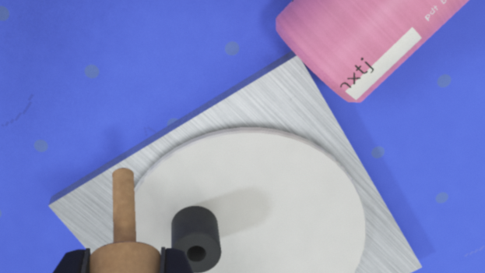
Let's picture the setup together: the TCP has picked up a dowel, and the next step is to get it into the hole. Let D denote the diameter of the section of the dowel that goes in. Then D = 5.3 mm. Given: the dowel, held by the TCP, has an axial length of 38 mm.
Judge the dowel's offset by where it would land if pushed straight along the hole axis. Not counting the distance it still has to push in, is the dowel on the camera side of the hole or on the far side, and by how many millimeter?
On the camera side, 33.3 mm.
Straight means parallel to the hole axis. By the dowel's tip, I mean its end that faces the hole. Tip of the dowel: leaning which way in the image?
Left
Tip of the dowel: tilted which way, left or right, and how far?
4° to the left
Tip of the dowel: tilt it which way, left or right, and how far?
4° to the right
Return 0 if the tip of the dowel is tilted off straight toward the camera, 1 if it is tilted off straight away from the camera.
0
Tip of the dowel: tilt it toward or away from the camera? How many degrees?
Away, 30°
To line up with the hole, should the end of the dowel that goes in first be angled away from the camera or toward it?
away
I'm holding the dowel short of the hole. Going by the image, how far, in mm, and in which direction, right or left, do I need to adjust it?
19.9 mm, right
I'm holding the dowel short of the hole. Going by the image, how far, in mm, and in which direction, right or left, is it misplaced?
19.9 mm, left
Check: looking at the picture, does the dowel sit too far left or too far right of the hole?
Too far left
